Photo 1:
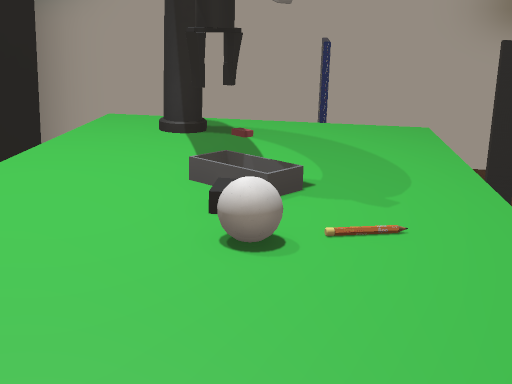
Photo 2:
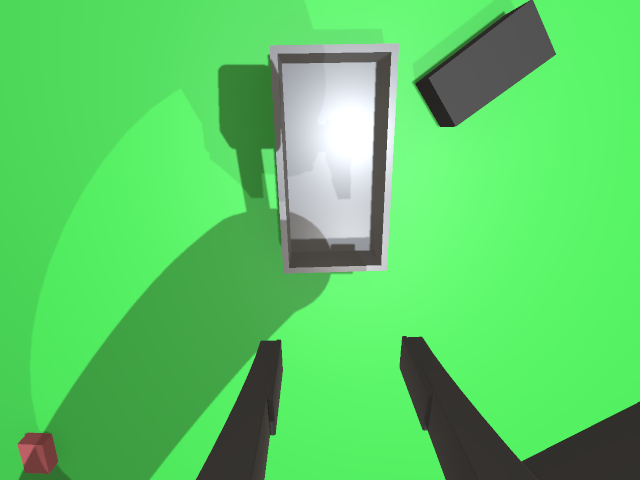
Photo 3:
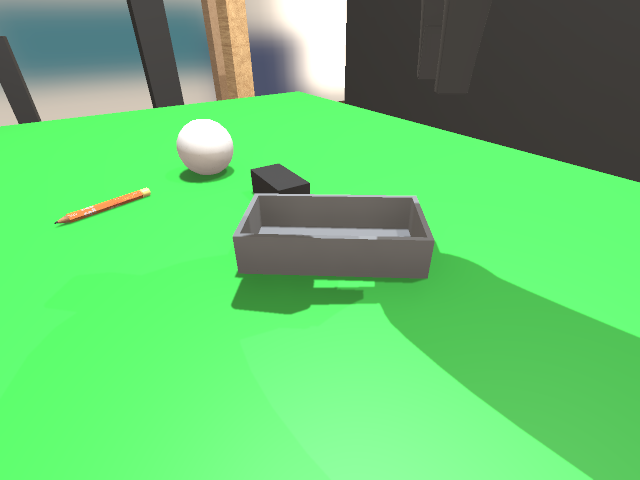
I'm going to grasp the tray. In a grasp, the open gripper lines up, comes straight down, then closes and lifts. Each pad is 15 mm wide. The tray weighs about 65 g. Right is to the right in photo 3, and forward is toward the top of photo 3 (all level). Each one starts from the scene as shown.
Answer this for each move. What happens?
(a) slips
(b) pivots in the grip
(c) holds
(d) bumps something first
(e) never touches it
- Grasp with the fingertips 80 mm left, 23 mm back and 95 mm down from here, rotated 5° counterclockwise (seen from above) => c
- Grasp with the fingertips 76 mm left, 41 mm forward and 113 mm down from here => c
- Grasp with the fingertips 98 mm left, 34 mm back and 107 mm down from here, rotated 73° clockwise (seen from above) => d
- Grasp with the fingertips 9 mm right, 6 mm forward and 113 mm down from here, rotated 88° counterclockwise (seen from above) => c
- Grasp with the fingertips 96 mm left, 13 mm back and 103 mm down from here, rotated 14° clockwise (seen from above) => c
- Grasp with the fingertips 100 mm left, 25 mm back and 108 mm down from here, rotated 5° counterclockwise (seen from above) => c
